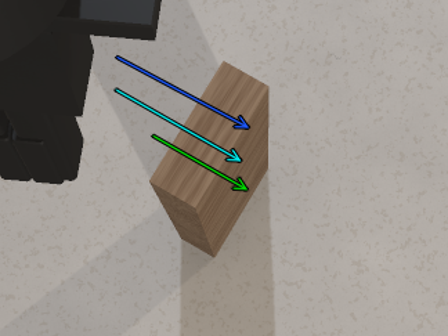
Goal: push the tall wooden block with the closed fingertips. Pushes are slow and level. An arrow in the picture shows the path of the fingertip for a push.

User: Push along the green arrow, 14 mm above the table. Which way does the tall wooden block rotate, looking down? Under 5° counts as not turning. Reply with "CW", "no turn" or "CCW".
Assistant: CW
